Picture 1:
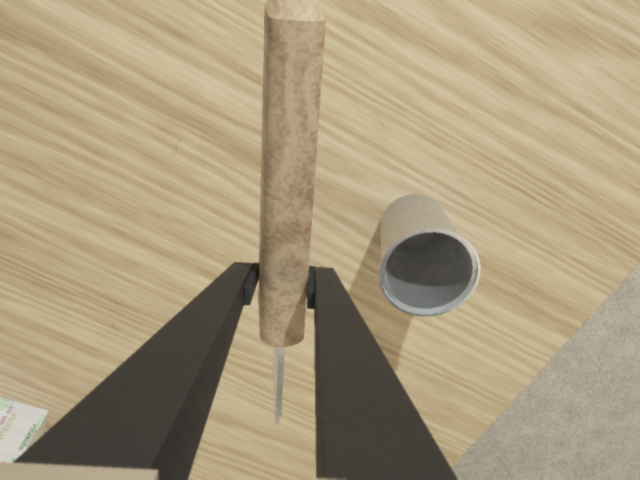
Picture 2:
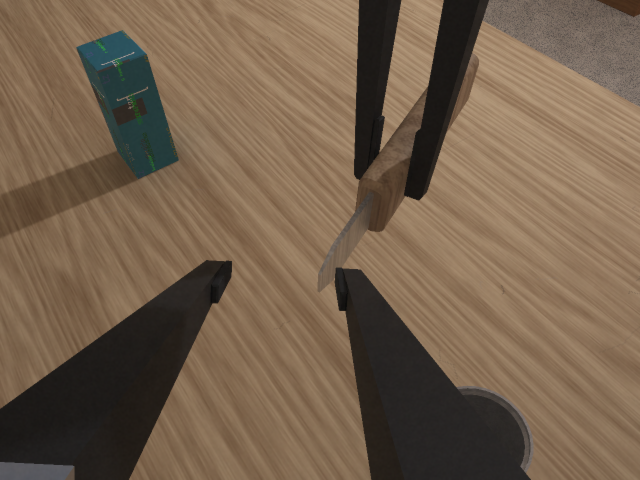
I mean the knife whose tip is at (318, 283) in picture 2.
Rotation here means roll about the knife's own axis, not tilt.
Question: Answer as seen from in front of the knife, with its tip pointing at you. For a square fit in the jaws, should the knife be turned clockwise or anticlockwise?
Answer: anticlockwise
